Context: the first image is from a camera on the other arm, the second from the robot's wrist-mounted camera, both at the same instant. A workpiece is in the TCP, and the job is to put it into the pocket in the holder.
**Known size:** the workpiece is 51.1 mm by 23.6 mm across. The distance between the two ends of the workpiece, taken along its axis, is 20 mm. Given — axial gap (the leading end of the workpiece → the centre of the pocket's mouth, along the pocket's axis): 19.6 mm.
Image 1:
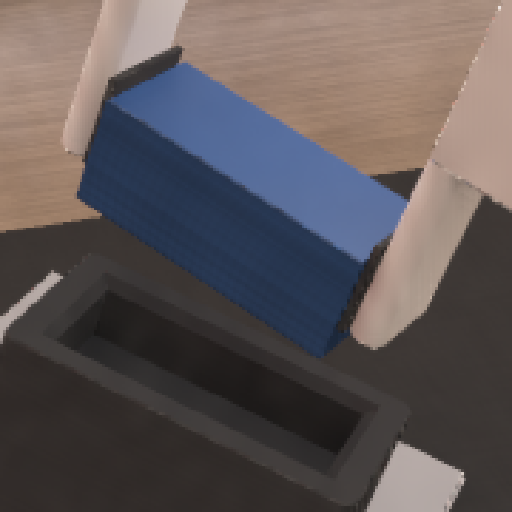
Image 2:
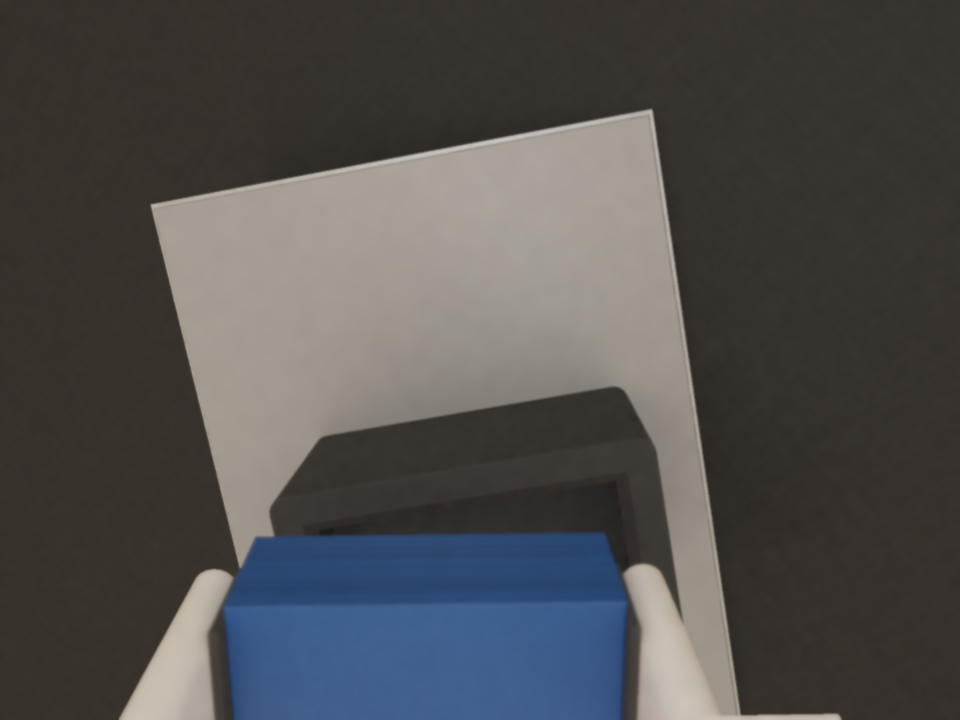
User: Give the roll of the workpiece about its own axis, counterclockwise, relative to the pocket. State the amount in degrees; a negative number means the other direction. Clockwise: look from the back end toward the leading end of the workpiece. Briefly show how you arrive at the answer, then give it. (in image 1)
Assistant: Across its leading end, its midline runs from [114, 176] to [352, 333]
Matched to the pocket, that would run from [101, 186] to [363, 322]
So it's rolled about 10° clockwise
Answer: -10
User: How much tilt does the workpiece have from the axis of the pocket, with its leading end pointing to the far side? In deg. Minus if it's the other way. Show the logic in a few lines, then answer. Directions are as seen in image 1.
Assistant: If it were straight, the workpiece would be seen about 62° from end-on
It's seen about 57° from end-on
Its back end leans 62 - 57 = 5° to the near side, so its leading end points to the far side
Answer: 5
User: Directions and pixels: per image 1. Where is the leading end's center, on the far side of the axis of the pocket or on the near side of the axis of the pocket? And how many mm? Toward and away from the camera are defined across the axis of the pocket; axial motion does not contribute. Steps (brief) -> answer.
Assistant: Image 1: leading end at [230, 253], pocket at [214, 370]
Image 2: leading end at [431, 605], pocket at [478, 576]
Let g be the gap along the axis, d the offset away from image 1's camera, and s the offset to the right in image 1
s ≈ -4.5 mm
In image 1 it looks 19.8 mm out along the axis: 0.85 g + 0.52 d = 19.8
In image 2 it looks 4.8 mm out along the axis: 0.41 g - 0.83 d - 0.39 s = 4.8
Solving: g = 19.6 mm, d = 6.0 mm
Answer: 6.0 mm to the far side
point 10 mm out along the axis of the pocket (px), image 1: [232, 324]
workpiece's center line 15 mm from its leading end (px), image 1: [258, 182]
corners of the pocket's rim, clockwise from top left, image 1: [55, 334], [111, 280], [367, 406], [327, 469]
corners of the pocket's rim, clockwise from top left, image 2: [316, 534], [617, 484], [639, 618], [345, 663]
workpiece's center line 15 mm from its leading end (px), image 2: [428, 663]
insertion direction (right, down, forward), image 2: [0.03, -0.19, 0.98]
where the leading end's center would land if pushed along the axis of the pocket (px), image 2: [441, 554]
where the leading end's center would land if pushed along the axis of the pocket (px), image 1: [196, 345]
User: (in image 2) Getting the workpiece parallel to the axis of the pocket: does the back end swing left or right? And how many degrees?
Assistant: 3° left
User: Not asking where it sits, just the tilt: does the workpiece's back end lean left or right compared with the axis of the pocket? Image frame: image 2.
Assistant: right
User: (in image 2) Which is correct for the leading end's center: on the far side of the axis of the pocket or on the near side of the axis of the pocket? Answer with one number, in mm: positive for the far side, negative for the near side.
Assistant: -3.1
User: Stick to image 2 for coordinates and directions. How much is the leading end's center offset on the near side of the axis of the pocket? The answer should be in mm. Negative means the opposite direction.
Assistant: 3.1
